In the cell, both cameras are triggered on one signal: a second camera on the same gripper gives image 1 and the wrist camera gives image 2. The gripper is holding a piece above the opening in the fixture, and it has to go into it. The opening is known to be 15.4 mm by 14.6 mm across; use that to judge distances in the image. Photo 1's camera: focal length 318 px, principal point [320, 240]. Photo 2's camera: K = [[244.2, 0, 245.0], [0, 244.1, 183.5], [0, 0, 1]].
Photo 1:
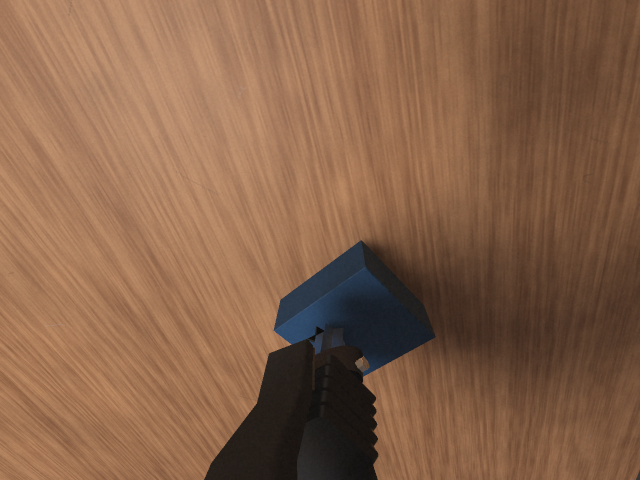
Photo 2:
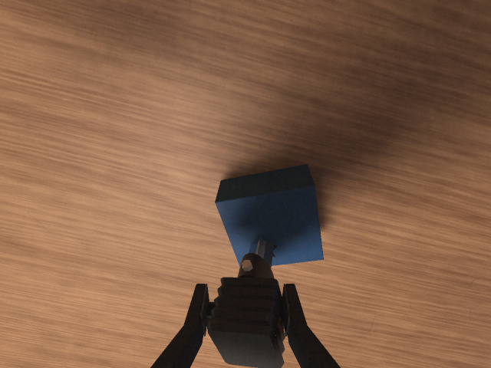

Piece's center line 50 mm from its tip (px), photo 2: [249, 328]
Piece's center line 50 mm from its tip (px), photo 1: [318, 429]
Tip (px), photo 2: [263, 245]
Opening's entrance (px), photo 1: [323, 338]
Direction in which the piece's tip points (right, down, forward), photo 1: [0.13, -0.39, 0.91]
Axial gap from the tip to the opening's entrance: 1.1 mm
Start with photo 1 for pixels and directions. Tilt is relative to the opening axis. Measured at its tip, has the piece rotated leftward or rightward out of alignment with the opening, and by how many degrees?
Rightward, 5°
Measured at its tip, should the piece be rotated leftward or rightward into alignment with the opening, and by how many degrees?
Leftward, 5°
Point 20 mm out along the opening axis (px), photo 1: [322, 372]
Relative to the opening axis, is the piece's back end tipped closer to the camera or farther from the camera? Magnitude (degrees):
Closer, 6 degrees
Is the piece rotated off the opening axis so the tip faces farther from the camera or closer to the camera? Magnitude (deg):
Farther, 6 degrees
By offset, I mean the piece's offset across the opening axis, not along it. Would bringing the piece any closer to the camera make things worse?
Yes
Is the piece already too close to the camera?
Yes
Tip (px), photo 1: [331, 335]
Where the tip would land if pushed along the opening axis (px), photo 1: [331, 333]
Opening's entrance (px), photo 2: [265, 250]
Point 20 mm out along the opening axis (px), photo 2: [265, 277]
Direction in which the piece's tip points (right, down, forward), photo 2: [0.19, -0.55, 0.82]
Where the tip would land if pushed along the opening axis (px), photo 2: [263, 244]
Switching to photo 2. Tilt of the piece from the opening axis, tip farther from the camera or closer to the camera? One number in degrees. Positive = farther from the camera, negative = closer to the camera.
-1
